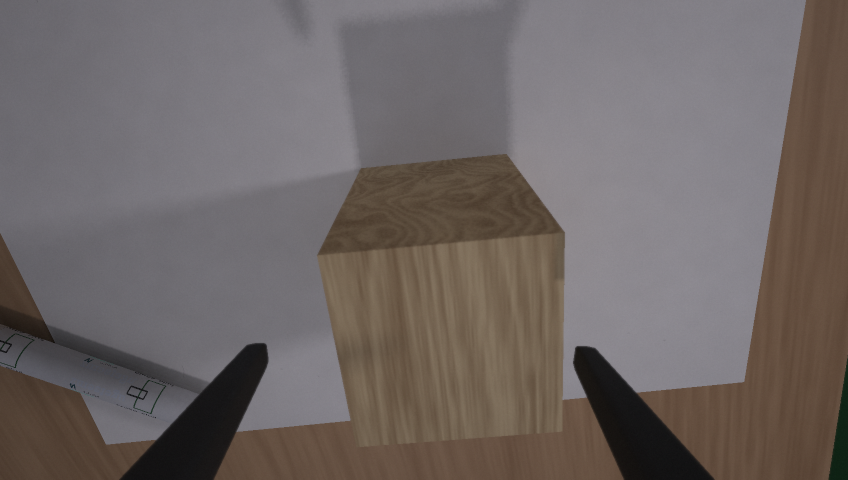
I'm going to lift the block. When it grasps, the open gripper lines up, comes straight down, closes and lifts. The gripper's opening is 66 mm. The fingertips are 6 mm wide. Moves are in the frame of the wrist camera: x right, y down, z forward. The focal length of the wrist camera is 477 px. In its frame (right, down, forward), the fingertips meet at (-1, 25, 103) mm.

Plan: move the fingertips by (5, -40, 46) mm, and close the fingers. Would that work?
No.
